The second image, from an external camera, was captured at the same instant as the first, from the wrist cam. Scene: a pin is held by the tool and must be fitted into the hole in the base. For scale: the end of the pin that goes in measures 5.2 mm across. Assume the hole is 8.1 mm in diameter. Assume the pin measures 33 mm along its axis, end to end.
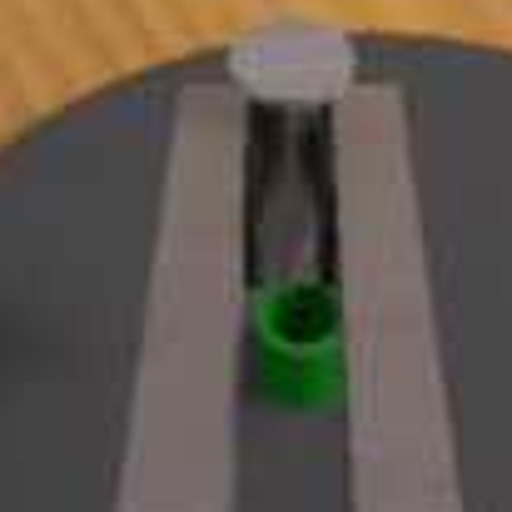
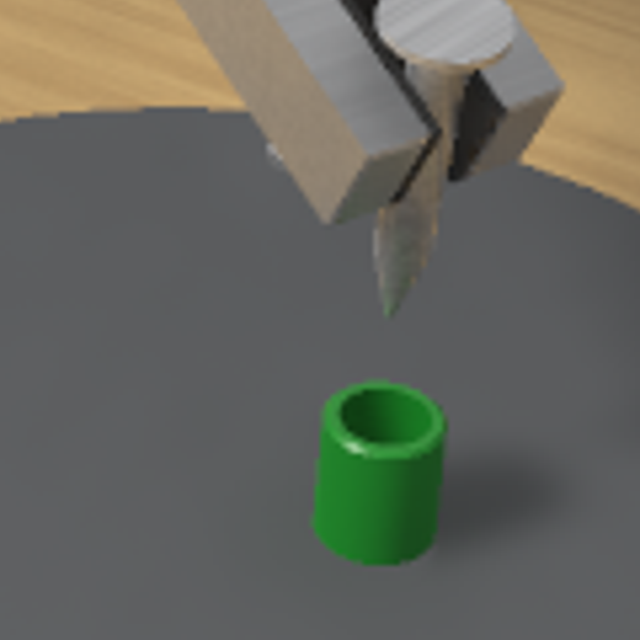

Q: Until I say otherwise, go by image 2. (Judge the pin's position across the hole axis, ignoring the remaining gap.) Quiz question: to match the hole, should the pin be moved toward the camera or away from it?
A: Toward it

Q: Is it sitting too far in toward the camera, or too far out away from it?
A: Too far out away from it

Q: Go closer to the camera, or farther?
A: Closer.

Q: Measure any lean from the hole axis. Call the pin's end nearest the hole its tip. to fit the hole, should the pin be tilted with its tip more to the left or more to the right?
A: right

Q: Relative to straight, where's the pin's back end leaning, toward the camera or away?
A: It's leaning toward the camera.

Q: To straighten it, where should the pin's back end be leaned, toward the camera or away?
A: It should be leaned away from the camera.

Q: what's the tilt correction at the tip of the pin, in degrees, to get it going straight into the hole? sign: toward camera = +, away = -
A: +5.1°
